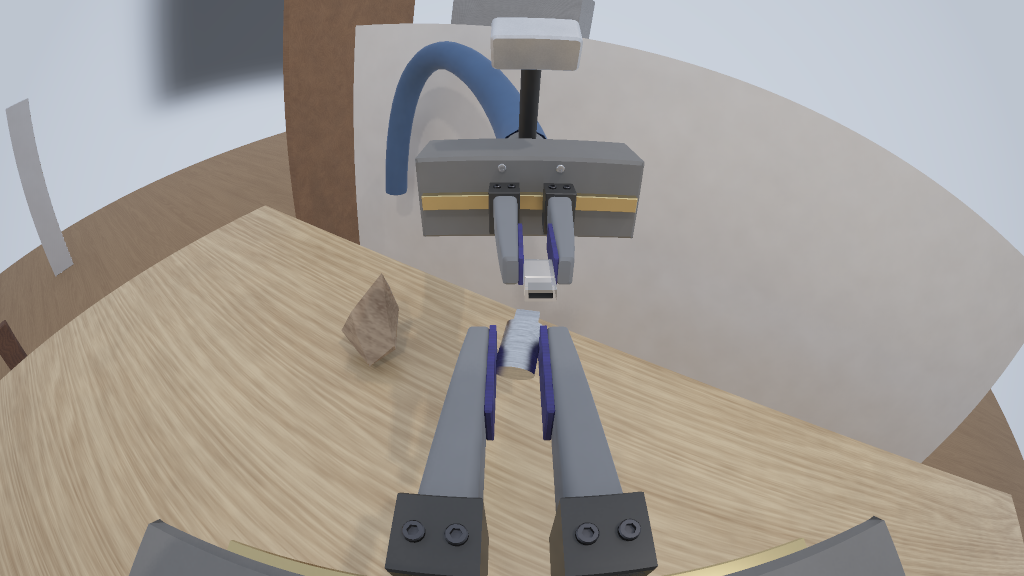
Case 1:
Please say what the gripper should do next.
Tilt the held object's tail end 10.8° to the right, pivoting on its tip. Shift the held object 5.0 mm to the right and 3.6 mm further from the camera. Then guide it straight in.

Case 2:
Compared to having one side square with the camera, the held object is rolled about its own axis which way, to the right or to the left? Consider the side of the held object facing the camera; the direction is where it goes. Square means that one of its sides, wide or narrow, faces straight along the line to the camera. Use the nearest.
Left
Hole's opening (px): [540, 295]
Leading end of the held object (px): [528, 311]
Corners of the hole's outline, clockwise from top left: [528, 293], [553, 293], [552, 298], [528, 298]
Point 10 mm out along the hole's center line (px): [542, 312]
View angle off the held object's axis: 41.8°
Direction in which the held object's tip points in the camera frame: [0.19, -0.60, 0.78]
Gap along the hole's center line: 13.6 mm
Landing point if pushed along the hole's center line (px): [527, 289]
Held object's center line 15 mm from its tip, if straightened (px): [529, 340]
